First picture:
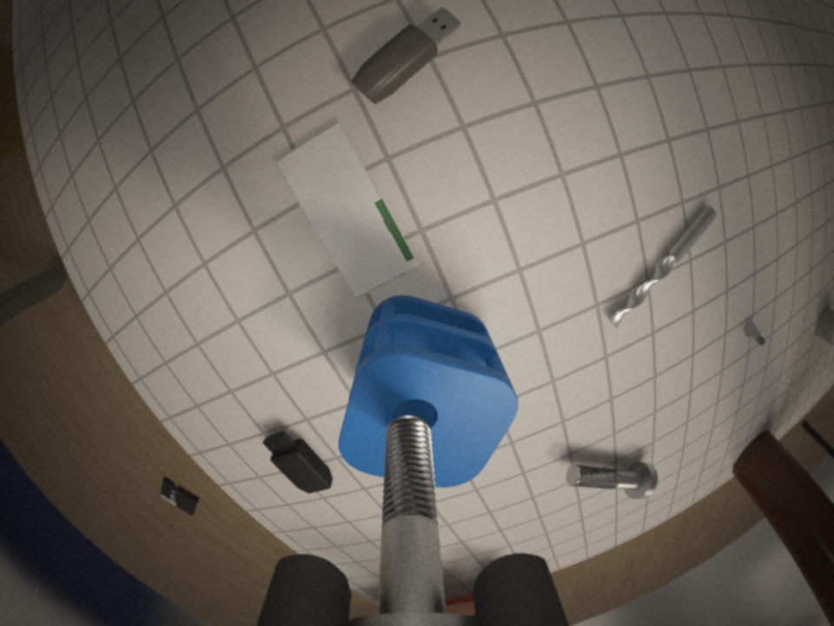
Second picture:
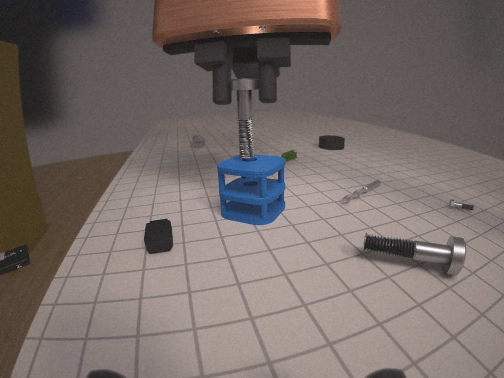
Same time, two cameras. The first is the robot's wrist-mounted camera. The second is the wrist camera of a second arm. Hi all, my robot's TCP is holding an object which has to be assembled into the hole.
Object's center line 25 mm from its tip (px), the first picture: (409, 505)
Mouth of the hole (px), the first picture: (415, 416)

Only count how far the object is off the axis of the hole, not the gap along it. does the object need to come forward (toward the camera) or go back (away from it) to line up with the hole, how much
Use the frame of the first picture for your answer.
forward, 2.7 mm

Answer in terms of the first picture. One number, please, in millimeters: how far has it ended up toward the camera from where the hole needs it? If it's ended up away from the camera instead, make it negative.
-2.7 mm
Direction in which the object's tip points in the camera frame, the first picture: [-0.03, -0.40, 0.92]
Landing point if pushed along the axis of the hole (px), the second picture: (246, 160)
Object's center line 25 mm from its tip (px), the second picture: (245, 126)
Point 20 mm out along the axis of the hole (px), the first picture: (416, 472)
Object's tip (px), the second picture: (246, 157)
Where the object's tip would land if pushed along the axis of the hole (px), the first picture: (408, 424)

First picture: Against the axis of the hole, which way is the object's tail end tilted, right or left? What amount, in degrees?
1° right
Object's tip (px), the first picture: (408, 430)
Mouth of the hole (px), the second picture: (249, 159)

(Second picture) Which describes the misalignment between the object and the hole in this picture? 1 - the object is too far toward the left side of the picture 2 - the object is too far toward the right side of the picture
1

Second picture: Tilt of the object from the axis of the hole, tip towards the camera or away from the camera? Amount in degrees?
0°

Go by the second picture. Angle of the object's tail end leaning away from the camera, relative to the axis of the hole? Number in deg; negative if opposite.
0
